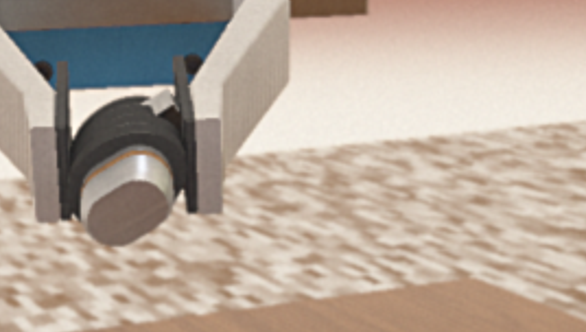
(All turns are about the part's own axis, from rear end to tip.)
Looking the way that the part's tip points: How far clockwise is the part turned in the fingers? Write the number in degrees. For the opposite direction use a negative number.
30.8

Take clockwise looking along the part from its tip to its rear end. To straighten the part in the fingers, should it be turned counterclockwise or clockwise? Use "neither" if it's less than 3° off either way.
Clockwise

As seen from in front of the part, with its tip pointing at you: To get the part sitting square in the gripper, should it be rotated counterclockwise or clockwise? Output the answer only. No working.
Clockwise
